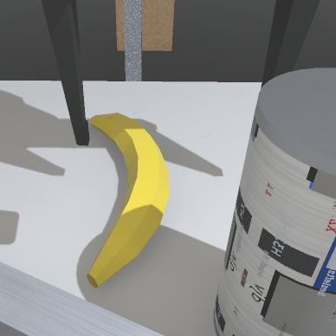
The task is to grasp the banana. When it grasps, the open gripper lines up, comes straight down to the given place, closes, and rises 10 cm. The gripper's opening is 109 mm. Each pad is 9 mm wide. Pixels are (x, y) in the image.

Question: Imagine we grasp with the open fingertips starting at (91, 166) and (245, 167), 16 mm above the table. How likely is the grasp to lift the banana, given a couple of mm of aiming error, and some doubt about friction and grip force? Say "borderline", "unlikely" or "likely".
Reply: borderline
